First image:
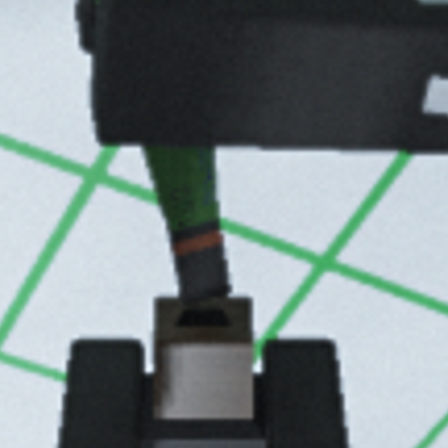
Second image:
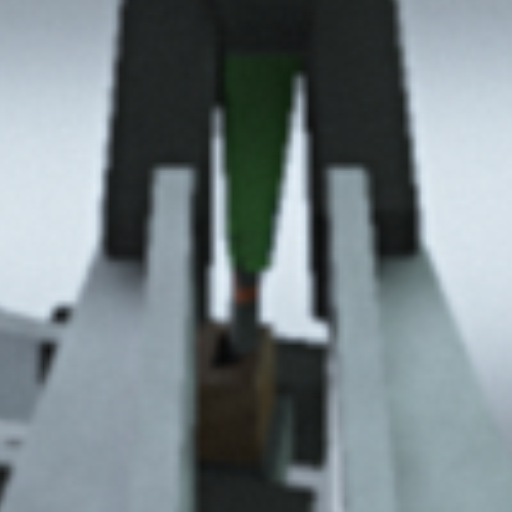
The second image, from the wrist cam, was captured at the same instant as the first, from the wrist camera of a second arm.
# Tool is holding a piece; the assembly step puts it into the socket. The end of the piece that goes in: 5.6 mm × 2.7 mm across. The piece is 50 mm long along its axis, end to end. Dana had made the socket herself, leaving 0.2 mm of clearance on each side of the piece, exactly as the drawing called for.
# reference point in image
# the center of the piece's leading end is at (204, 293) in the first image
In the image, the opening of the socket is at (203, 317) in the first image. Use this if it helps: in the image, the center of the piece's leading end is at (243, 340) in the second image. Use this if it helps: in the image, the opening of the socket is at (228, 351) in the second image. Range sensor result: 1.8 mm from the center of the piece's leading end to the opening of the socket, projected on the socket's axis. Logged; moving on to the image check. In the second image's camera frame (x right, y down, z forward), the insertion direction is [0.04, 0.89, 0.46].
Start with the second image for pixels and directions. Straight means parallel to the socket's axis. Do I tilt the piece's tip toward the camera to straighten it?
No.
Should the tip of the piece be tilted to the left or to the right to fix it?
The tip should be tilted to the right.
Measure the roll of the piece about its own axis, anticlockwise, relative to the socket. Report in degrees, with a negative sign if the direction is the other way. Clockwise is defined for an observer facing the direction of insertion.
15.9
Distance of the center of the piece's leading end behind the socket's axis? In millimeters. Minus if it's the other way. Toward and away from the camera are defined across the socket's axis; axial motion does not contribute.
-0.5
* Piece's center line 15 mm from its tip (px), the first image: (181, 171)
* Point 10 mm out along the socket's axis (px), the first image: (203, 240)
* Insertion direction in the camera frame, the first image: [0.00, 0.77, 0.64]
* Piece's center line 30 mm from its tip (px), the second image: (256, 76)
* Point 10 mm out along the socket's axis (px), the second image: (224, 278)
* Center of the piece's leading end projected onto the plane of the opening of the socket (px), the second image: (244, 353)
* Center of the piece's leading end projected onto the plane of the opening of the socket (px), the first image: (204, 306)
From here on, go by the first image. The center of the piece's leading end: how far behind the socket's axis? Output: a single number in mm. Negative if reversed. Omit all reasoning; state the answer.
1.7
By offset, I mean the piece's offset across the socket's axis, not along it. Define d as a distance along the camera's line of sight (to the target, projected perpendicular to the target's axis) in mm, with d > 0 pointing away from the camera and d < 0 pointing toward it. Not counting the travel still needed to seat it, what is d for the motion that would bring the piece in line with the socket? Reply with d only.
-1.7
